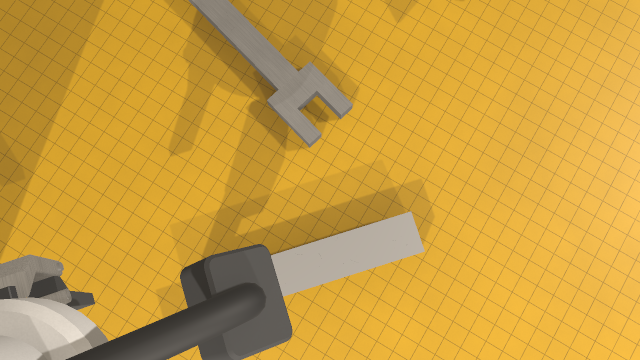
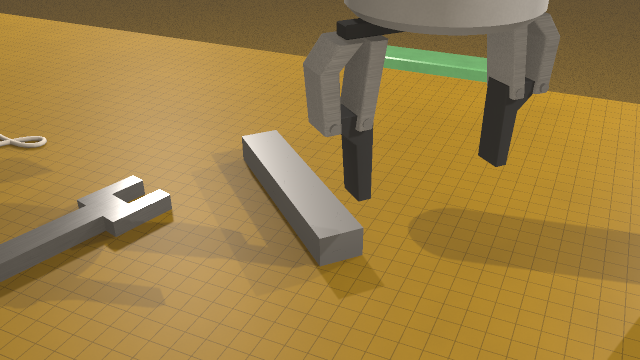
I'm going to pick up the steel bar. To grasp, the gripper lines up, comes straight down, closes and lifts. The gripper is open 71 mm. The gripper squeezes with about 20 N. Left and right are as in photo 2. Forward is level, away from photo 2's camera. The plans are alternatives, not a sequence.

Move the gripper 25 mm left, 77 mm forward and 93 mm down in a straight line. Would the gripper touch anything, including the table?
Yes

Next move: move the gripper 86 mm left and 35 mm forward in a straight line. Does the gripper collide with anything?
No

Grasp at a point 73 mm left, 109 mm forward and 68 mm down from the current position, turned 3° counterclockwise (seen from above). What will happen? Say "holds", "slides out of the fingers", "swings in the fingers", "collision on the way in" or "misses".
holds

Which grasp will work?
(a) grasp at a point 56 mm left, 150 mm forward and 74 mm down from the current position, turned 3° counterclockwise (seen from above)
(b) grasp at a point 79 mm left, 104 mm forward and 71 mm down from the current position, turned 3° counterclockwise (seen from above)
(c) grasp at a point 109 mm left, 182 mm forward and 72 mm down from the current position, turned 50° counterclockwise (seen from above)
(b)

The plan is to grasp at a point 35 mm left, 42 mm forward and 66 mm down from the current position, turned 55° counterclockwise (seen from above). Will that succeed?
No.

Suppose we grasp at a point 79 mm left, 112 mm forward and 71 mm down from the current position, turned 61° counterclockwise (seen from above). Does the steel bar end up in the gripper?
No.

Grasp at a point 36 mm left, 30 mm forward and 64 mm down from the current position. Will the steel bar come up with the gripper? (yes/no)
no

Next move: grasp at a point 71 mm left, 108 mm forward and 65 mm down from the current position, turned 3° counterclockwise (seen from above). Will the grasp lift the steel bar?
Yes

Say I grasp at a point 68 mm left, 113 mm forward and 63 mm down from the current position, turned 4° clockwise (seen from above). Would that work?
Yes.

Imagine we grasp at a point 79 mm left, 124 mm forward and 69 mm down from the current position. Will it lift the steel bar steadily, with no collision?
Yes.

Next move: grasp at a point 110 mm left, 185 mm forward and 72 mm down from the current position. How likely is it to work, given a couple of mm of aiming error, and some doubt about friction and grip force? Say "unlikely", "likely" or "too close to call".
unlikely

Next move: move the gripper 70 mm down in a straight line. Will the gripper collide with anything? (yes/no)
no

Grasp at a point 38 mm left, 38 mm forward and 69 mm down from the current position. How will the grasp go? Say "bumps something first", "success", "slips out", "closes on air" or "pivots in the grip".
pivots in the grip

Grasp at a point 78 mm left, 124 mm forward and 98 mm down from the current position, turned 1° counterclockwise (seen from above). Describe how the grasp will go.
A finger hits the table on the way in.
